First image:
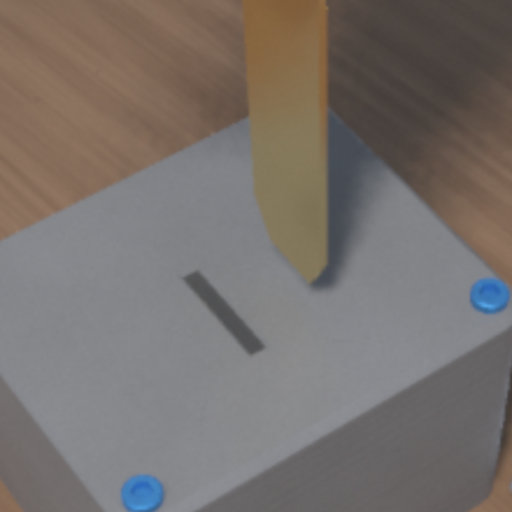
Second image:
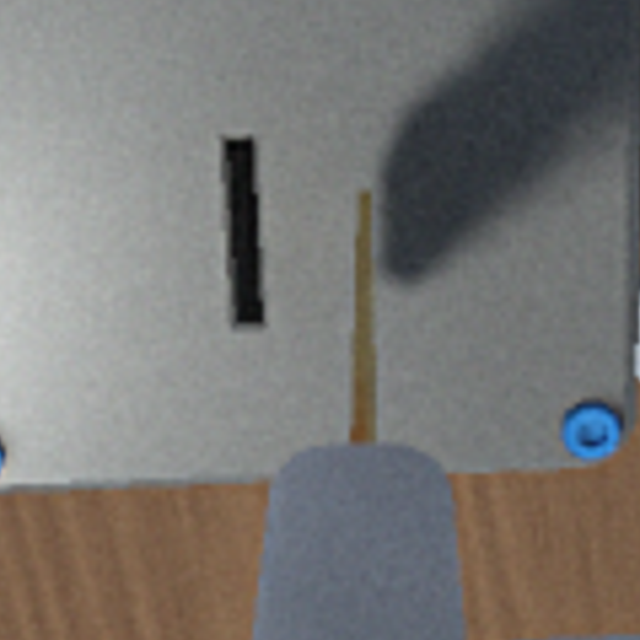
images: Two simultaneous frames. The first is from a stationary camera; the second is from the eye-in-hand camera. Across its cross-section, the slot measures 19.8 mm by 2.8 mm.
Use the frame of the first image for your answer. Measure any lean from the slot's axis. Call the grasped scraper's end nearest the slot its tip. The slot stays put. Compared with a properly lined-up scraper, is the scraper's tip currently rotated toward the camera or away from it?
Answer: The tip is rotated 3° away from the camera.

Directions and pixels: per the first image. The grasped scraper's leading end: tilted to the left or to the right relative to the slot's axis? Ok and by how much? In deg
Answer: 0°

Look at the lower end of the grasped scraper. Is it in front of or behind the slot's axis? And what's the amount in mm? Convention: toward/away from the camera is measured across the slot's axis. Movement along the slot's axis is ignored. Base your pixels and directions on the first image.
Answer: Behind, 5.6 mm
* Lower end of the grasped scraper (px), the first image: (291, 260)
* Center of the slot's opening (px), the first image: (223, 309)
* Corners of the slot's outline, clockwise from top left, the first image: (182, 274), (197, 267), (266, 344), (251, 352)
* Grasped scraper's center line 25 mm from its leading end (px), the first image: (287, 154)
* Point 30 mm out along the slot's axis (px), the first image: (212, 175)
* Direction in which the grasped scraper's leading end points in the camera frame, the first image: [0.00, 0.49, 0.87]
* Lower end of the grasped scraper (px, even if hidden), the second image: (367, 251)
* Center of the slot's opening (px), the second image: (244, 233)
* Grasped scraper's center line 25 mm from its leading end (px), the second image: (366, 348)
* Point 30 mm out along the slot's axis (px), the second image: (230, 330)
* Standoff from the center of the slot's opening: 4.4 mm
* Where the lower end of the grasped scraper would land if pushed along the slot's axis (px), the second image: (365, 239)
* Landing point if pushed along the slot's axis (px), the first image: (291, 279)
